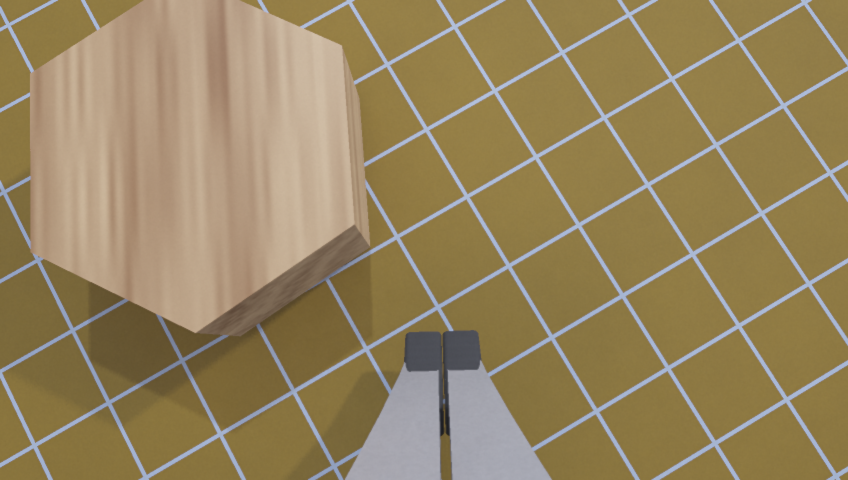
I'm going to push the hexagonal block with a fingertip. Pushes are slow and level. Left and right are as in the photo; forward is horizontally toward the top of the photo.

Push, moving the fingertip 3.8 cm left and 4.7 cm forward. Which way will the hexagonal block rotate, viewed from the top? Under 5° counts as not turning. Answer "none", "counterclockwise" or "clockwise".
counterclockwise

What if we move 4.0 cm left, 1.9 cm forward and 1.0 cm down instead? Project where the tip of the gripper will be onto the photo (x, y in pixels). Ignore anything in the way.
[265, 260]
